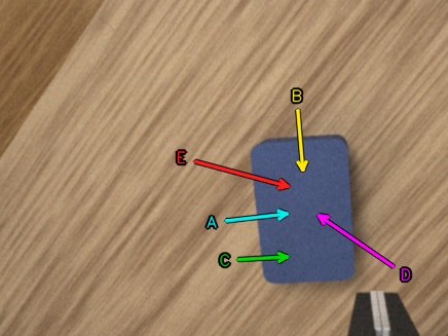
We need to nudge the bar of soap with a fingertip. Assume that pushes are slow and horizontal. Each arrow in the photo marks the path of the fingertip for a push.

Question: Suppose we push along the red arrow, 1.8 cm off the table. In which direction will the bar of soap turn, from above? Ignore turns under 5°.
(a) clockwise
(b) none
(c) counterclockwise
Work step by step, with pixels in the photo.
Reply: The push goes from [195, 161] to [287, 186].
In the photo, it goes mostly right.
The center of mass is at [305, 208].
The push's line passes above the center of mass.
Pushing right, above the center of mass, turns it clockwise.
Answer: a
